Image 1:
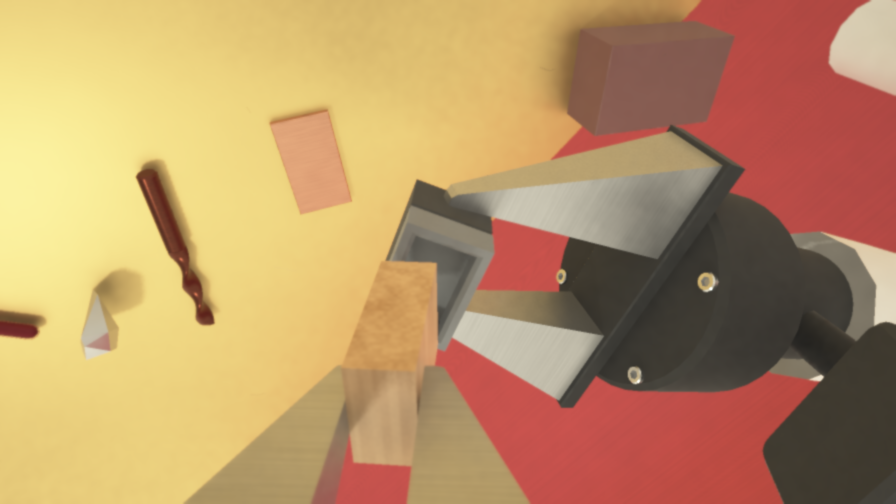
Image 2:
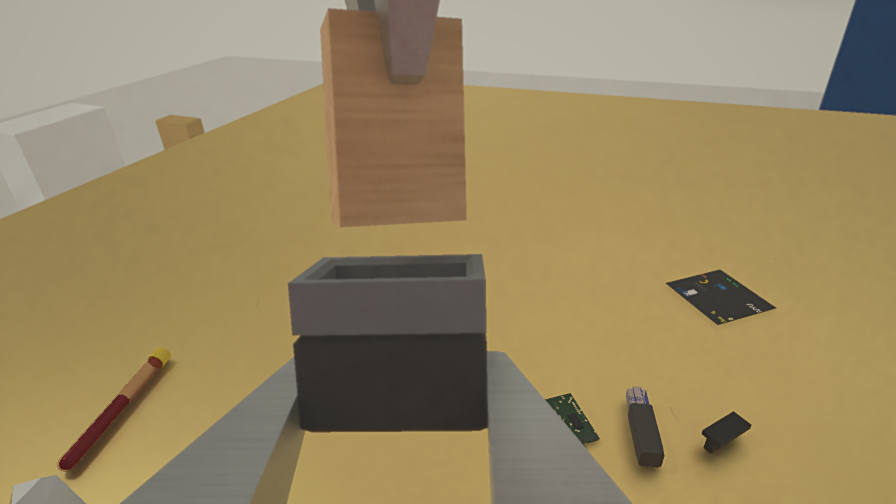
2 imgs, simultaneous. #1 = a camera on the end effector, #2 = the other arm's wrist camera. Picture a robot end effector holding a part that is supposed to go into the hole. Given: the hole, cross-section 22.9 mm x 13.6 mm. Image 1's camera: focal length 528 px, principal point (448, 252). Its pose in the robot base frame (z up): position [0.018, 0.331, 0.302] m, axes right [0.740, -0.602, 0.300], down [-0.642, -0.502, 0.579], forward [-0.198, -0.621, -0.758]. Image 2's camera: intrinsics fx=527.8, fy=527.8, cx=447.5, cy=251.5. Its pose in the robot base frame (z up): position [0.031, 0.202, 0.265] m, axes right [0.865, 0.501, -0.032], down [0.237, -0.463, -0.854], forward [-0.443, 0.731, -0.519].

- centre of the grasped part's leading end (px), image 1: (410, 304)
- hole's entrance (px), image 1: (427, 291)
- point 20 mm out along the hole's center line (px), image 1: (419, 353)
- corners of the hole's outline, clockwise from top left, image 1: (415, 237), (477, 259), (438, 339), (381, 320)
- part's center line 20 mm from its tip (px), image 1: (394, 371)
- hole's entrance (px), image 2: (395, 267)
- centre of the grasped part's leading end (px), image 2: (397, 221)
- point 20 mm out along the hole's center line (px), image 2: (388, 139)
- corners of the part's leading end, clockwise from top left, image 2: (331, 222), (444, 216), (466, 220), (340, 227)
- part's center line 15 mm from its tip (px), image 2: (393, 127)
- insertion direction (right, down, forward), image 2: [0.03, 0.98, 0.18]
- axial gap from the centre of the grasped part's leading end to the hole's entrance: 7 mm
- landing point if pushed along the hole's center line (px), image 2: (399, 262)
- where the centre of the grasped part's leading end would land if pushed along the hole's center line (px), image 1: (413, 285)
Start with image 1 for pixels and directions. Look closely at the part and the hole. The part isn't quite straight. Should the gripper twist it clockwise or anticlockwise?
clockwise
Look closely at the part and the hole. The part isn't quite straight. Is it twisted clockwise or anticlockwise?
anticlockwise
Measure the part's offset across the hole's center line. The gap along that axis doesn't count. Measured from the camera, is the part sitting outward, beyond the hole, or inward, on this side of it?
Inward
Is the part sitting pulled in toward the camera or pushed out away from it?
Pulled in toward the camera, 1 mm.
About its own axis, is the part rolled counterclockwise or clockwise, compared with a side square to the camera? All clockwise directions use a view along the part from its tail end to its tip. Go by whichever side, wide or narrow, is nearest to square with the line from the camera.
counterclockwise
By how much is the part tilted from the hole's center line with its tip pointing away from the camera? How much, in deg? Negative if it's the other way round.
1
